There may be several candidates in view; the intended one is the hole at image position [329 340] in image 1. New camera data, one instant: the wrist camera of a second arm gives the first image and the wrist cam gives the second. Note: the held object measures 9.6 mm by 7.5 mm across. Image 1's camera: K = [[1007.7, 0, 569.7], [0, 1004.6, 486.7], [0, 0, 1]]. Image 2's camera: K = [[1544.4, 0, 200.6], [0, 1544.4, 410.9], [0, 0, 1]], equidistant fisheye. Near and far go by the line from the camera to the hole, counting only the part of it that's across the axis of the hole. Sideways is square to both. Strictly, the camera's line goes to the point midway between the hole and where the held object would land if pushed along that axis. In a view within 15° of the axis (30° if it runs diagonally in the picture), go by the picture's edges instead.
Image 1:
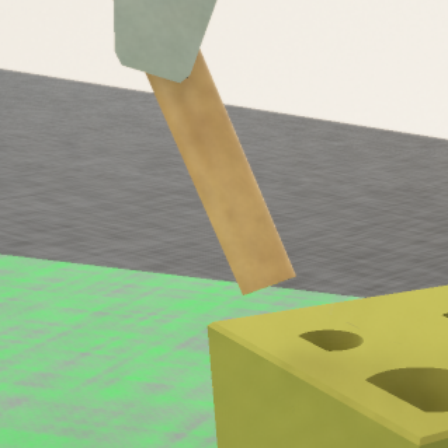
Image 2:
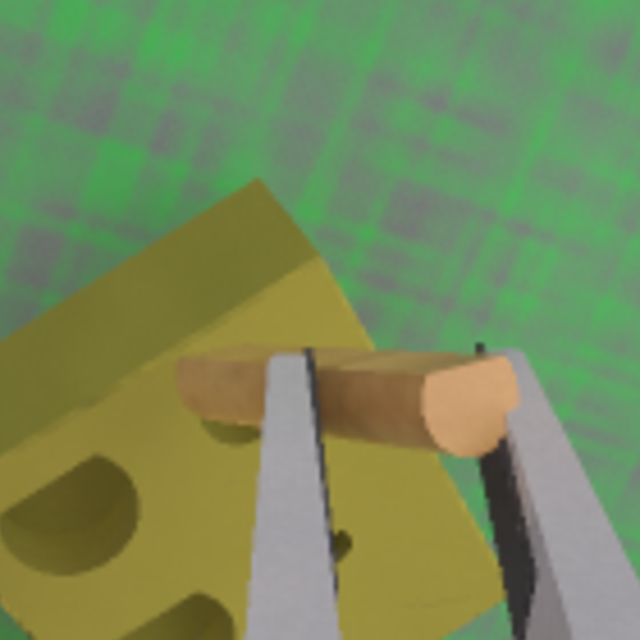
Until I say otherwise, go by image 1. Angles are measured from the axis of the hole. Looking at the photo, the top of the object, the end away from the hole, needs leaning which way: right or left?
right
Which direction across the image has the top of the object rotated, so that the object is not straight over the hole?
Left
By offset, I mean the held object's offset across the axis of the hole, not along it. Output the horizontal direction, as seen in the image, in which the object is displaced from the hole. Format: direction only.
left
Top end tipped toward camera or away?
away
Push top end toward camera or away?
toward
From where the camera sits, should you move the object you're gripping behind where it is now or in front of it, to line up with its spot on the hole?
Behind
